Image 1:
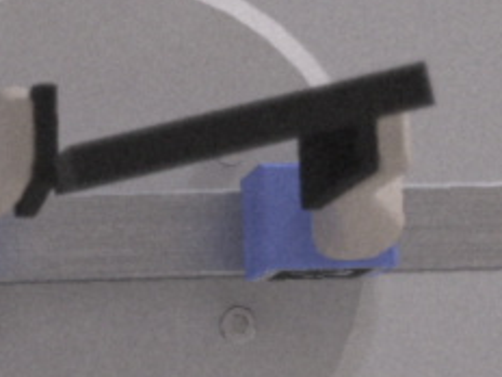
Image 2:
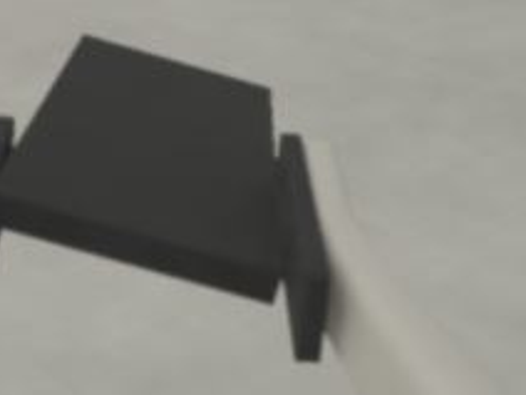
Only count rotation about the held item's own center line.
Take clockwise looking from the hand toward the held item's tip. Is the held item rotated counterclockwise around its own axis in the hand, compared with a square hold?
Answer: no
